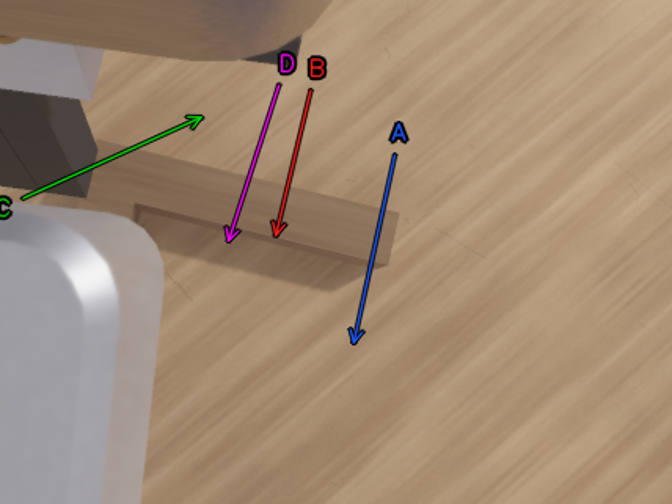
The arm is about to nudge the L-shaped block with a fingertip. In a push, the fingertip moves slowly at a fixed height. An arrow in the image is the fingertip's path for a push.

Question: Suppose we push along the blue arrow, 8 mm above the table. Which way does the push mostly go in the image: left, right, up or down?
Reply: down

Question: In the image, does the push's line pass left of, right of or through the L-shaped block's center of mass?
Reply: Right of it

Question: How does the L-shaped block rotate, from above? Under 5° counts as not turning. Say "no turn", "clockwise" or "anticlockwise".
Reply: clockwise
